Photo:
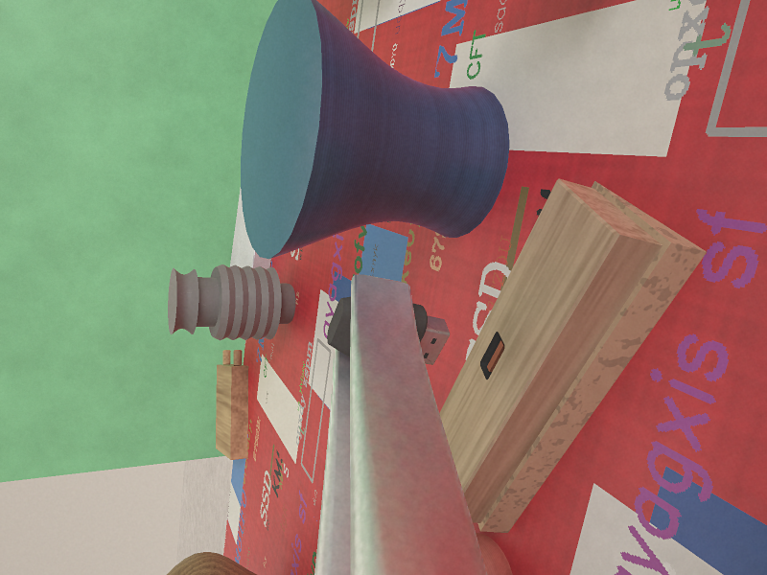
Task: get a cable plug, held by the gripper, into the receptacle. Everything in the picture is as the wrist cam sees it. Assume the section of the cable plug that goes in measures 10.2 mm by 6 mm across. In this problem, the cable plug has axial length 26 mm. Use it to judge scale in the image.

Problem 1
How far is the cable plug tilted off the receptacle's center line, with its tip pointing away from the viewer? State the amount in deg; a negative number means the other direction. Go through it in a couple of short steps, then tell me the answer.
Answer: If it were straight, the cable plug would be seen about 67° from end-on
It's seen about 64° from end-on
Its tail end leans 67 - 64 = 3° toward the viewer, so its tip points away from the viewer
Answer: 3
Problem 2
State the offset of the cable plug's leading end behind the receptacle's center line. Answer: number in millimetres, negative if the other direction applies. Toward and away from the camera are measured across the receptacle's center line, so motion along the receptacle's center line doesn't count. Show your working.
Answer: Tip at (438, 342), receptacle at (491, 355)
Gap along the axis ≈ 11.9 mm
Pushed straight in, it lands at (484, 350)
Its miss has a component of 8.5 px away from the viewer
Scale that way ≈ 2.02 px/mm
Offset = 8.5 / 2.02 = 4.2 mm
Answer: 4.2
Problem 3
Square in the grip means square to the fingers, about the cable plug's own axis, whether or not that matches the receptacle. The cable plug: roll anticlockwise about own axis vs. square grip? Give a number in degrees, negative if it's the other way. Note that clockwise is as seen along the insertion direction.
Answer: -1
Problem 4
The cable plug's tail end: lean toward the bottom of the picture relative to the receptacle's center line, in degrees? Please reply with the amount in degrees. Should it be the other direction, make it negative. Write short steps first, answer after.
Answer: Tip at (438, 342)
20 mm back along its center line: (359, 326)
If it were straight, that would be at (357, 328)
The difference has a component of 2.1 px toward the top of the picture
At about 4.47 px/mm, that's 2.1 / 4.47 = 0.5 mm
Its tail end leans asin(0.5 / 20) = 1° that way, so its tip points toward the bottom of the picture
Answer: -1
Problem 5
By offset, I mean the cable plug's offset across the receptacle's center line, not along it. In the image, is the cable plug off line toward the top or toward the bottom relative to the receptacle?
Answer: Toward the top
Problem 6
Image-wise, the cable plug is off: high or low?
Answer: High
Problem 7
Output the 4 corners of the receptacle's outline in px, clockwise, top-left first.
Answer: (497, 329), (505, 347), (486, 381), (479, 363)
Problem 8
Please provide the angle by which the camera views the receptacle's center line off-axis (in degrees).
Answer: 62 degrees
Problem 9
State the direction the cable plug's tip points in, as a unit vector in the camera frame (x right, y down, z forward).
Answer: [0.92, 0.21, 0.32]
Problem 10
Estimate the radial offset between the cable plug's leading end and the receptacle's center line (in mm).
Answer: 4.3 mm
